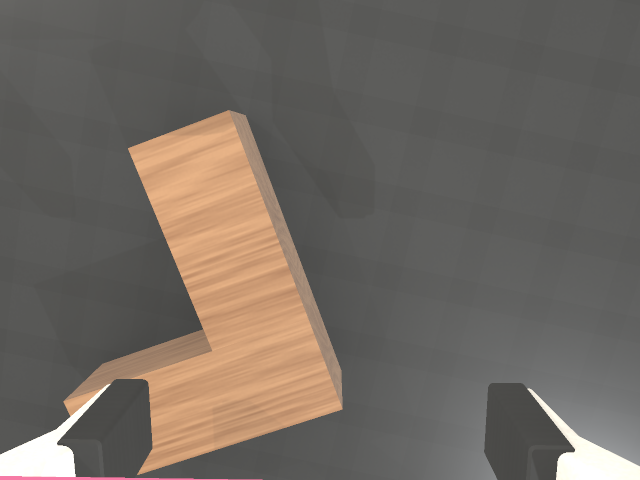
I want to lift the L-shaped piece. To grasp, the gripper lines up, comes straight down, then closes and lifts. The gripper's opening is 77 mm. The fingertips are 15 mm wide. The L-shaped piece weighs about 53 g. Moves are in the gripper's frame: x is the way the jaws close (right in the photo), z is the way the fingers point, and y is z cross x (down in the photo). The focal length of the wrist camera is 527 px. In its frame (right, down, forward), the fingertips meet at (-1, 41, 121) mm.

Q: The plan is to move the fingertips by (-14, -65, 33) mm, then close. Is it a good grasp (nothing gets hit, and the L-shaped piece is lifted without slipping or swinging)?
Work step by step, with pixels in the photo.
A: Open fingertips: (126, 132) and (409, 131)
Their height above the table: 12 mm
Way in: clear.
The fingers overlap it by 13 mm from their tips.
Width at the pads: 27 mm
Once gripped, the pads press on it head-on.
Weight: about 53 g
Center of mass: (219, 317), 51 mm horizontally from the middle of where it's gripped
The pads can hold that.
Answer: Yes

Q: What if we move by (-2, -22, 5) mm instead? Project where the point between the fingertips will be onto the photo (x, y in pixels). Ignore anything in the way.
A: (309, 320)
